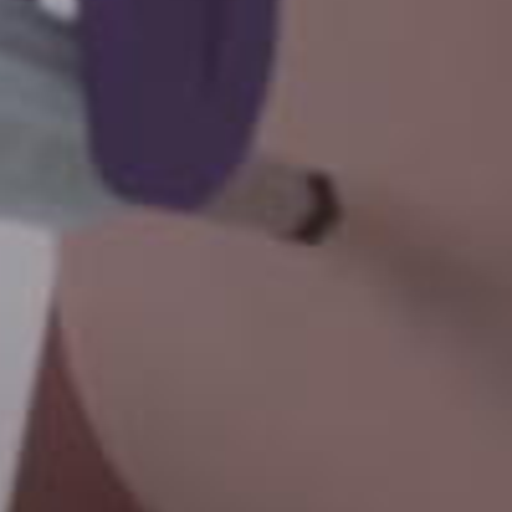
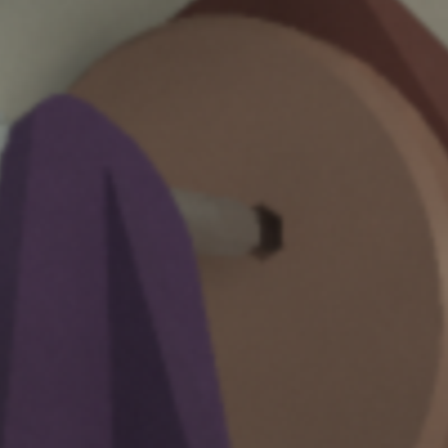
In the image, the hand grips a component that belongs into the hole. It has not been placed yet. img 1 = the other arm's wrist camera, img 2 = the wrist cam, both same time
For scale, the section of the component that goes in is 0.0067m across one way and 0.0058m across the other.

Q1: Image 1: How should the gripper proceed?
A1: It's lined up and straight, so push it straight in.

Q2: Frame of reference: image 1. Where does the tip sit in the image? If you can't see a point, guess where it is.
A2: [277, 198]

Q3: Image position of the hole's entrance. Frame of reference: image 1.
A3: [303, 207]

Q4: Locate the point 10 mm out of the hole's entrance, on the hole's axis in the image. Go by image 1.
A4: [260, 193]

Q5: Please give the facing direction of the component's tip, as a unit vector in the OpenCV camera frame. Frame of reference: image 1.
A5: [0.42, 0.16, 0.89]

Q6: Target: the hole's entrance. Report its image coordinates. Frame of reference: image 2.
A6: [261, 232]

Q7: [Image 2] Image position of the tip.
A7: [239, 228]

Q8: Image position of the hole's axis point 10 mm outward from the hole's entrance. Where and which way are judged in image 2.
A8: [220, 226]

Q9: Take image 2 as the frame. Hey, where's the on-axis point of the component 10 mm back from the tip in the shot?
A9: [197, 222]

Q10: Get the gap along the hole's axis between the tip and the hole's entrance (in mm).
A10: 5.6 mm

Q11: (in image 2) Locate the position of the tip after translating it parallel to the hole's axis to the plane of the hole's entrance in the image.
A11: [262, 231]

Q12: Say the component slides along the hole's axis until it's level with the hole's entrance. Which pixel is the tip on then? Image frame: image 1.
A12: [302, 206]
